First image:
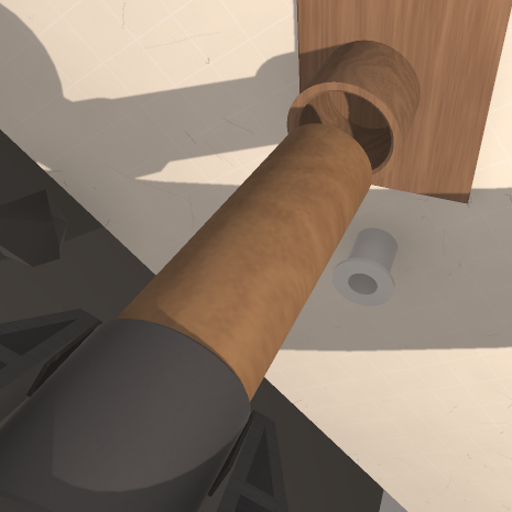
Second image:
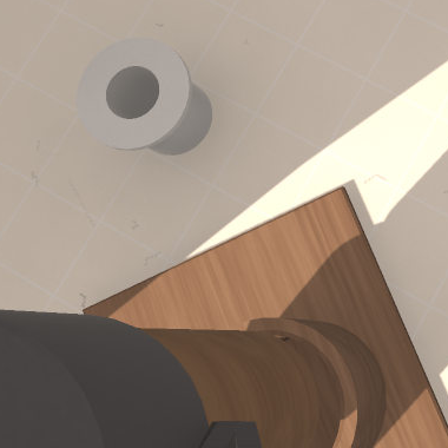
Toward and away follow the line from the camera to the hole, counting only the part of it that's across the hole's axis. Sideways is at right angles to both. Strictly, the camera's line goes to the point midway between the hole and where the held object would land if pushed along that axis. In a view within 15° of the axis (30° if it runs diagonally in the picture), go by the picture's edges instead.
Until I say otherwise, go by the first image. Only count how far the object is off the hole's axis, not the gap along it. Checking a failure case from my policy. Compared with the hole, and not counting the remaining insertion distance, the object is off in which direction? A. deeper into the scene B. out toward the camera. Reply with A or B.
A
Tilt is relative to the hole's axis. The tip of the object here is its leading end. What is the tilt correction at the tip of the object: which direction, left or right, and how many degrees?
Left, 4.2°
